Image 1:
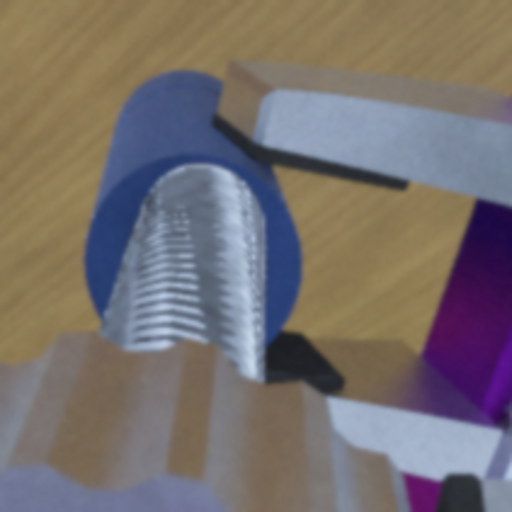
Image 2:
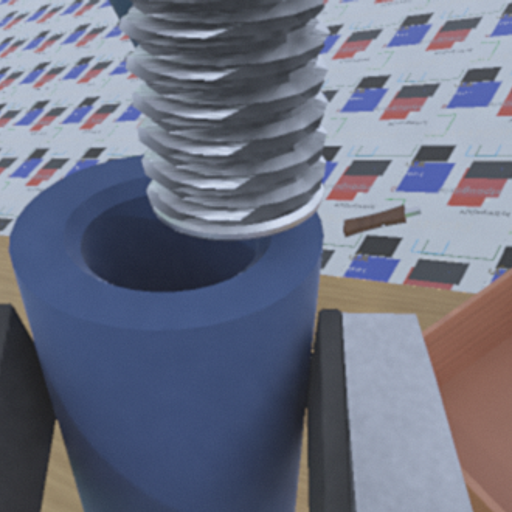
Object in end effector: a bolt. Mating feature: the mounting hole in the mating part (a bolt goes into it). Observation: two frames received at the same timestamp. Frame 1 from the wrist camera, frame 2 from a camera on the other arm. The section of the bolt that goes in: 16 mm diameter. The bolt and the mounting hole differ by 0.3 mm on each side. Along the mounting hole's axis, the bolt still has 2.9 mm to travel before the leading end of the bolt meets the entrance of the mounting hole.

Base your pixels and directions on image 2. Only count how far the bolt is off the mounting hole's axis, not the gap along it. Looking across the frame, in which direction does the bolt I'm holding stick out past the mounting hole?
To the right.
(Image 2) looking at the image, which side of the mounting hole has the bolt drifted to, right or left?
right
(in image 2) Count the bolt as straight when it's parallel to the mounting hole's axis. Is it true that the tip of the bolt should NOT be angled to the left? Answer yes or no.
no
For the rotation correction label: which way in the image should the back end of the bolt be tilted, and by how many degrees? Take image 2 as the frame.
Right, 4°
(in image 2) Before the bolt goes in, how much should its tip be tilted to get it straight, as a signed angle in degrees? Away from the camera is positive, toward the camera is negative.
+4°
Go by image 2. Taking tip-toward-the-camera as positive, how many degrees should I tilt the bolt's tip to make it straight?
-4 degrees
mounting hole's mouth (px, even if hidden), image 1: (194, 269)
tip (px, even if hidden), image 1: (202, 226)
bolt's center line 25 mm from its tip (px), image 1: (190, 297)
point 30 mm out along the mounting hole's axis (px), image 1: (199, 349)
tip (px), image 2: (238, 199)
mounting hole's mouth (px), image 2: (169, 227)
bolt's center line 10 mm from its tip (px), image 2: (229, 85)
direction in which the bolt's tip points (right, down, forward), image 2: [0.04, 0.75, 0.66]
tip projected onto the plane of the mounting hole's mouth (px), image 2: (238, 226)
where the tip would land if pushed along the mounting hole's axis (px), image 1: (202, 220)
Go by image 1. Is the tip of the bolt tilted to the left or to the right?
The tip is tilted to the right.
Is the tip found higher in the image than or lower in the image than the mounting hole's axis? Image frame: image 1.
higher
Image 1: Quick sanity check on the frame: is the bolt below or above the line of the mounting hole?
Above
